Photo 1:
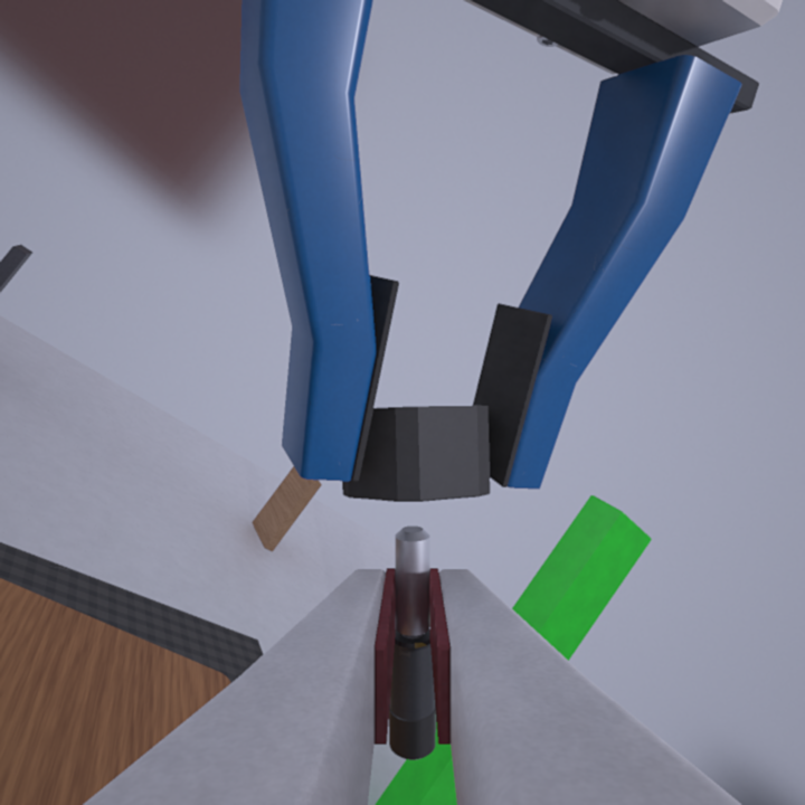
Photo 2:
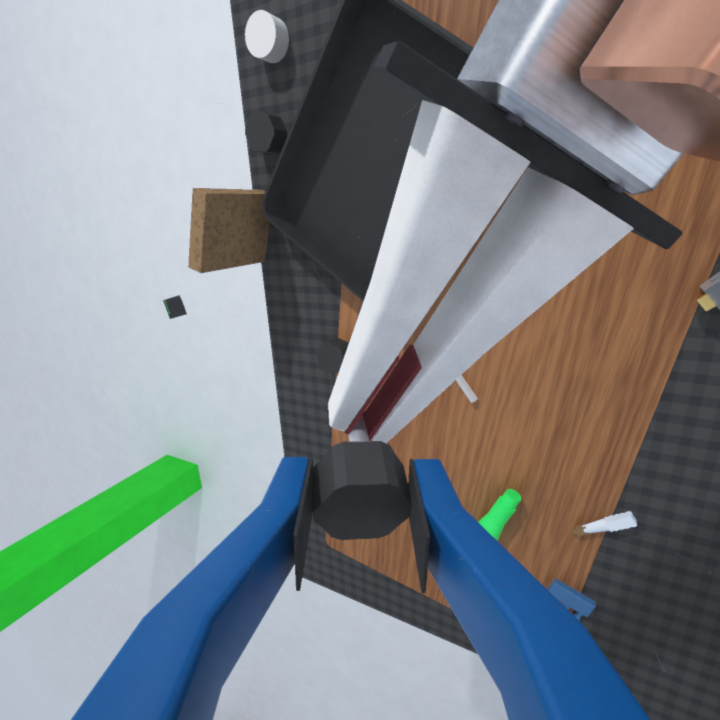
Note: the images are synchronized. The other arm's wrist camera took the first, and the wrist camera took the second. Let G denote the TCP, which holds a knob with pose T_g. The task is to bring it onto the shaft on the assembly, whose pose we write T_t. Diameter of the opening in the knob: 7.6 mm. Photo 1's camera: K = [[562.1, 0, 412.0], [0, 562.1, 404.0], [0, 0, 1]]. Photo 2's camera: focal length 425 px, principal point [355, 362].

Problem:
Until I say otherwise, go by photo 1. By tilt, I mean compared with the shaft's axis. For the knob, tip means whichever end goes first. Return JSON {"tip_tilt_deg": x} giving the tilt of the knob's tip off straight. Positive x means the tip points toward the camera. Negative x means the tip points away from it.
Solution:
{"tip_tilt_deg": 7.3}
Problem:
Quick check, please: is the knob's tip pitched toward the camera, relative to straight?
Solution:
Yes
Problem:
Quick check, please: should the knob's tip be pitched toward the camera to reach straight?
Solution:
No
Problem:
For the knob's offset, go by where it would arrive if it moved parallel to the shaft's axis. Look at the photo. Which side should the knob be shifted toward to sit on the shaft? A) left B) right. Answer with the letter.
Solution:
A
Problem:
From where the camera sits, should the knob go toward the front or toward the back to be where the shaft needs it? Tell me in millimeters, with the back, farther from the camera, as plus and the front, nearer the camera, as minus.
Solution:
-2.5 mm
